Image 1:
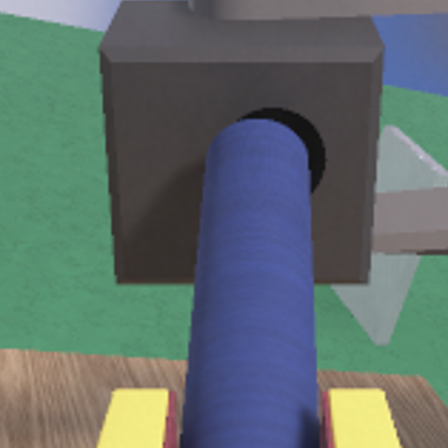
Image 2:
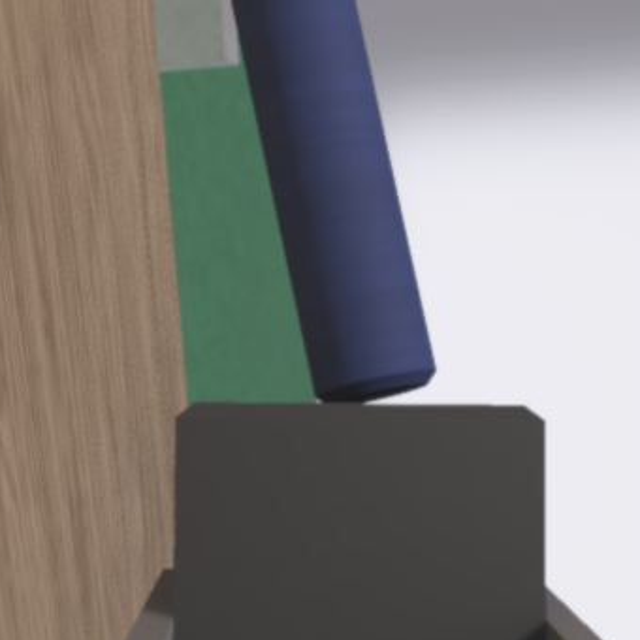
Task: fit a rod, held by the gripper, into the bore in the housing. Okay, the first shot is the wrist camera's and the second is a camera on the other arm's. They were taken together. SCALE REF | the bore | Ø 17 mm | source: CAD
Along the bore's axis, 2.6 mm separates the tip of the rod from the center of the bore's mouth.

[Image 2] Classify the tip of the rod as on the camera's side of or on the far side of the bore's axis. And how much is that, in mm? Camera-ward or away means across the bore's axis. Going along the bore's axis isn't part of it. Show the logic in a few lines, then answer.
Image 2: tip at (378, 395), bore at (371, 414)
Image 1: tip at (257, 159), bore at (272, 160)
Let g be the gap along the axis, d the offset away from image 2's camera, and s the offset to the right in image 2
s ≈ 0.8 mm
In image 2 it looks 2.4 mm out along the axis: 1.0 g - 0.08 d = 2.4
In image 1 it looks -2.3 mm across the axis (right is positive): -0.99 d + 0.16 s = -2.3
Solving: g = 2.6 mm, d = 2.5 mm
Final answer: 2.5 mm to the far side

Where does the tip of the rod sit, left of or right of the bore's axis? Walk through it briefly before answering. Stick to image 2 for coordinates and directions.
Tip at (378, 395), bore at (371, 414)
Gap along the axis ≈ 2.6 mm
Pushed straight in, it lands at (378, 415)
Its miss has a component of 6.2 px right
Scale that way ≈ 7.95 px/mm
Offset = 6.2 / 7.95 = 0.8 mm
Final answer: Right

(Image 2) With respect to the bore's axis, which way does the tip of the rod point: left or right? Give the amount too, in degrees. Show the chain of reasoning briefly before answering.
Tip at (378, 395)
50 mm back along its center line: (297, 22)
If it were straight, that would be at (379, 10)
The difference has a component of 81.8 px left
At about 7.7 px/mm, that's 81.8 / 7.7 = 10.6 mm
Its back end leans asin(10.6 / 50) = 12° that way, so its tip points right
Final answer: 12 deg right
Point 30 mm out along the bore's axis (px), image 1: (276, 234)
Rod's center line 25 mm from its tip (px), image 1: (254, 255)
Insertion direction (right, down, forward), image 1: [0.00, -0.51, 0.86]
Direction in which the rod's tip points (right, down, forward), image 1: [0.02, -0.68, 0.73]
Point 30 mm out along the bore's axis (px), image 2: (372, 177)
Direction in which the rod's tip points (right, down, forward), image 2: [0.21, 0.98, -0.06]
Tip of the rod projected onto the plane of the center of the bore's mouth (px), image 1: (257, 154)
